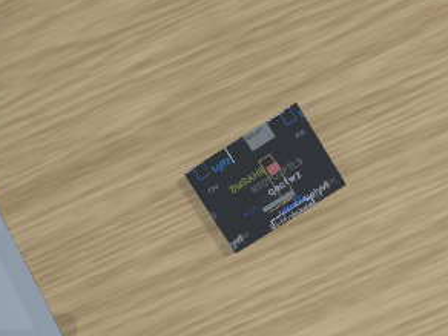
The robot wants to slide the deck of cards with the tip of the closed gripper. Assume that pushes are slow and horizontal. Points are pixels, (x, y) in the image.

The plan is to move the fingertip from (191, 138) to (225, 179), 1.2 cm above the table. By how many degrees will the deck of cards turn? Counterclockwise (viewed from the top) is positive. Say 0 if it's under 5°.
24
